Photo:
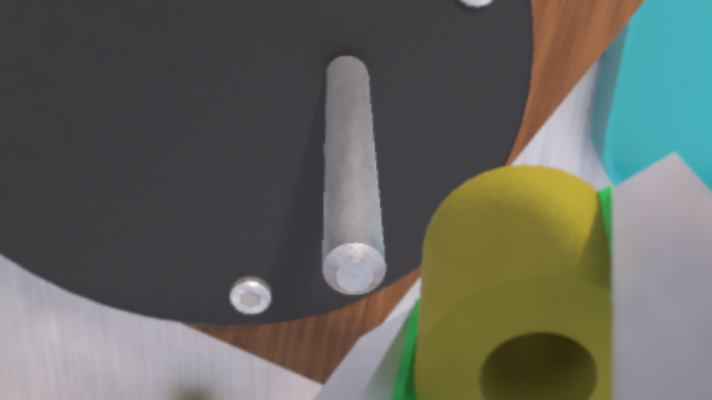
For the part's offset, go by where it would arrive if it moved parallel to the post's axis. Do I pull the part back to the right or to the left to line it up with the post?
left

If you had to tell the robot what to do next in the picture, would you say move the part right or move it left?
I'd say move it left.

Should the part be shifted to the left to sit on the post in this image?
Yes

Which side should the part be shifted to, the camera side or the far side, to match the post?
The far side, 10 mm.

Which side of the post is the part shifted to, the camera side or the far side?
The camera side, 10 mm.

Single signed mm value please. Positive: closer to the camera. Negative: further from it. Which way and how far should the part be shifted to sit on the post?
-10

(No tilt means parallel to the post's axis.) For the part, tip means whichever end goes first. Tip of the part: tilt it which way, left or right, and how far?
6.7° to the left

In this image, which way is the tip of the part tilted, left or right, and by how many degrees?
Right, 6.7 degrees

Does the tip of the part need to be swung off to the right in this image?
No.

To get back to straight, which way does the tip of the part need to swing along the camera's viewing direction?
Toward the camera

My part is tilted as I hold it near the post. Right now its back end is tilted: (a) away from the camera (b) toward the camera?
b
